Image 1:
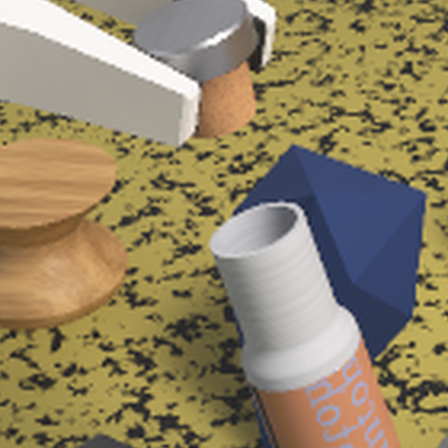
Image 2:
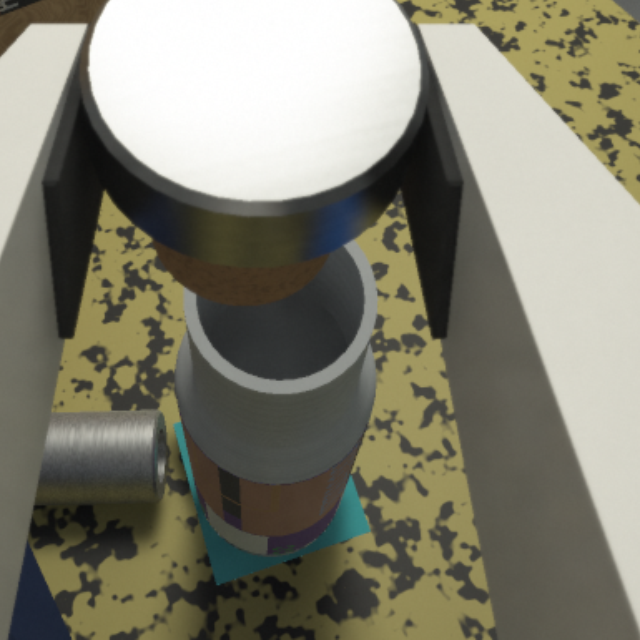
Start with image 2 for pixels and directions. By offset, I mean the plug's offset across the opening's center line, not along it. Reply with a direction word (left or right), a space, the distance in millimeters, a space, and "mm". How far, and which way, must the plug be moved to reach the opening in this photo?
right 5.2 mm

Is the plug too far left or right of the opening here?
left

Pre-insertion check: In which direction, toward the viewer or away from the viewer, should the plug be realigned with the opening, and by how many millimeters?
Away from the viewer, 3.2 mm

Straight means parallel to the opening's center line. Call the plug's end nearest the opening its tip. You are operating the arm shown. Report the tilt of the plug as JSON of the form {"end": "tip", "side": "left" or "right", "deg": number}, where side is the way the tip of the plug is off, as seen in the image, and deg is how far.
{"end": "tip", "side": "left", "deg": 2.5}

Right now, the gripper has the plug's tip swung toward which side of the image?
Left

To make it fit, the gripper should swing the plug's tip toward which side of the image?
Right

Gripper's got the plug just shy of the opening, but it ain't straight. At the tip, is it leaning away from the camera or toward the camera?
Toward

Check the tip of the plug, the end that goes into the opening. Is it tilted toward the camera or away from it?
Toward the camera
